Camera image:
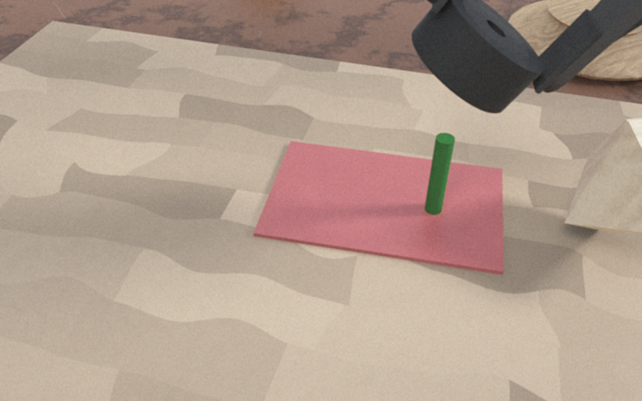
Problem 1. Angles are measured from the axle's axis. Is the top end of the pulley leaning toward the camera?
No

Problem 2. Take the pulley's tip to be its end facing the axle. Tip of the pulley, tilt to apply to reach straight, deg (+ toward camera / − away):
-9.2°

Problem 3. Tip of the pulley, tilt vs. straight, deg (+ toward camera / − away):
9.2°

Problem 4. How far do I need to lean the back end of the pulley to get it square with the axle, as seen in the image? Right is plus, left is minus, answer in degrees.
-32.1°
